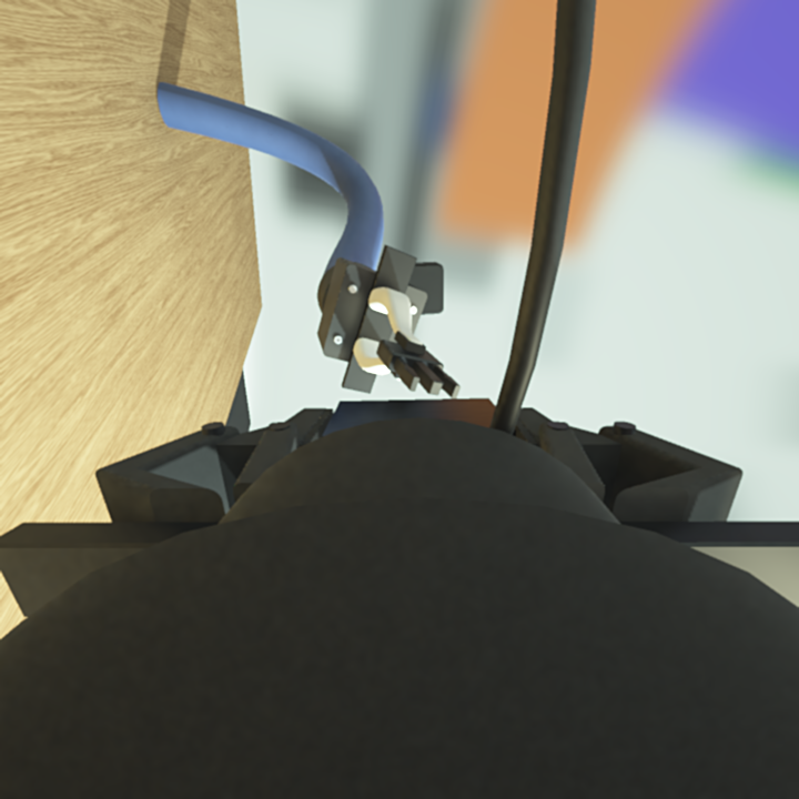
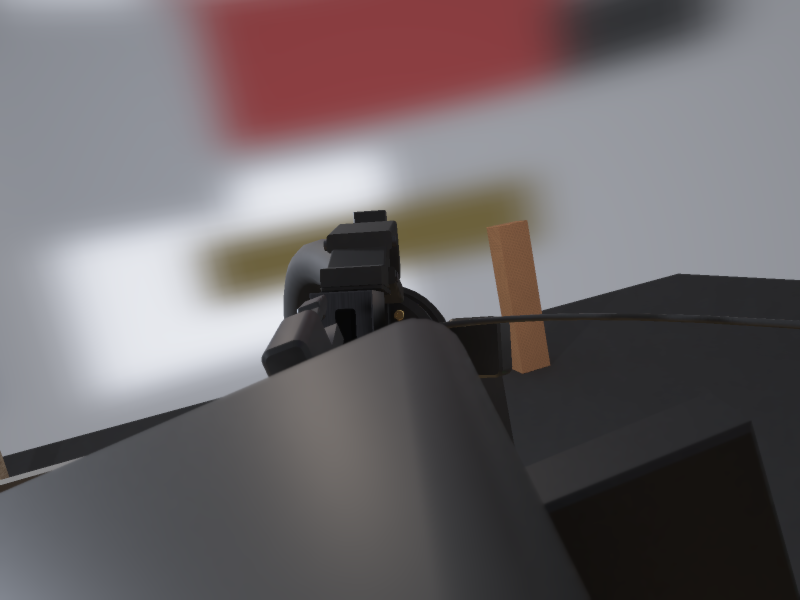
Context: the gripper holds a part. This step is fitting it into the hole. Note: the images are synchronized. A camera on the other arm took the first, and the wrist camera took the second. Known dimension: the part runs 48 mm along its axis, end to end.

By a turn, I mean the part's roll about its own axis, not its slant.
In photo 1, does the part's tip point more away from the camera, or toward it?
toward
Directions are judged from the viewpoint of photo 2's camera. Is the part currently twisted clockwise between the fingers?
yes
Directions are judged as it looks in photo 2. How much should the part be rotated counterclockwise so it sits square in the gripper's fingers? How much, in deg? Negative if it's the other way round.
3
